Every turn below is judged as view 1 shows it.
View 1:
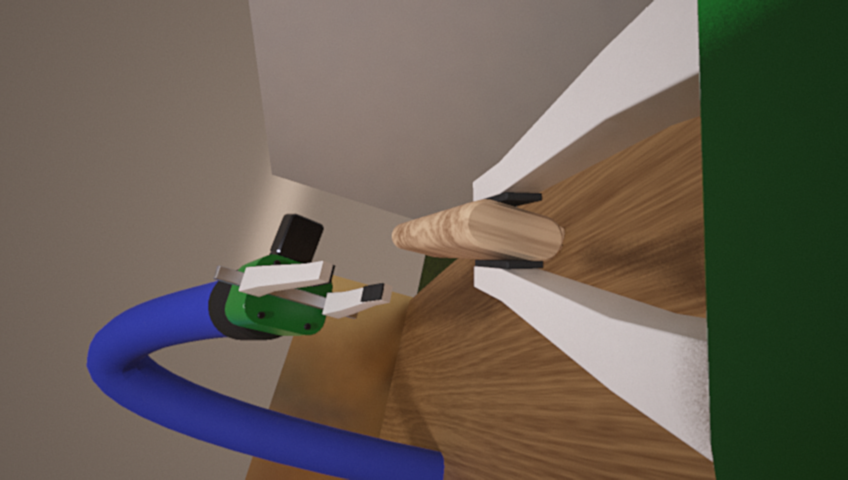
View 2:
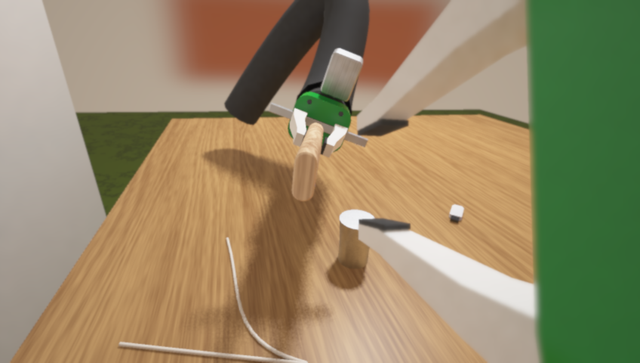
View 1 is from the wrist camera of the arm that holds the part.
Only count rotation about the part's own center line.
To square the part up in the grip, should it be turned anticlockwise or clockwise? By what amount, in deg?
14 degrees anticlockwise
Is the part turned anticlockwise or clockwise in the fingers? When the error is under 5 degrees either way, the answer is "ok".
clockwise
